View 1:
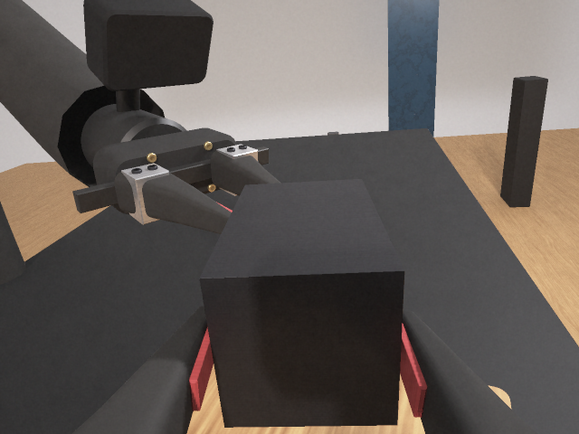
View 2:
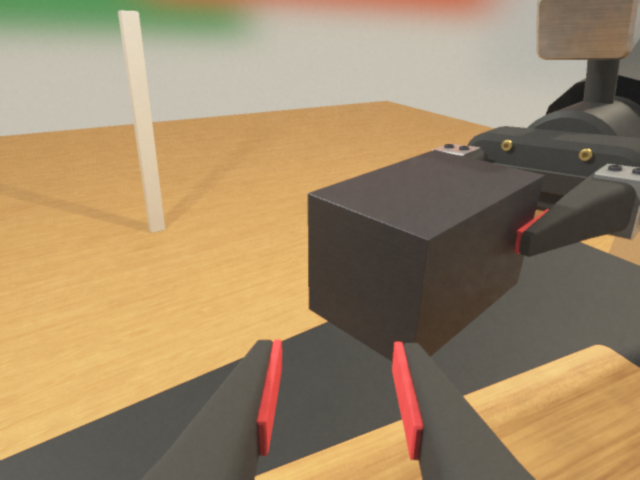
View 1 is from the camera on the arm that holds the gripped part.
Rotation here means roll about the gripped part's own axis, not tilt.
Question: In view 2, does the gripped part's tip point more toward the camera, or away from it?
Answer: Toward

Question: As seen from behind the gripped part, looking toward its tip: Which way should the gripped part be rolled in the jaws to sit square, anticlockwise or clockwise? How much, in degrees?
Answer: 4 deg clockwise

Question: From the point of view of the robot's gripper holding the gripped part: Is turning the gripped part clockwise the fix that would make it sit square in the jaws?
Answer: Yes

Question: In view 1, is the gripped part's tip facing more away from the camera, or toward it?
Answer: Away

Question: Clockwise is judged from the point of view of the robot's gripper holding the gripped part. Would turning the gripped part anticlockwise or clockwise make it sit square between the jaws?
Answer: Clockwise
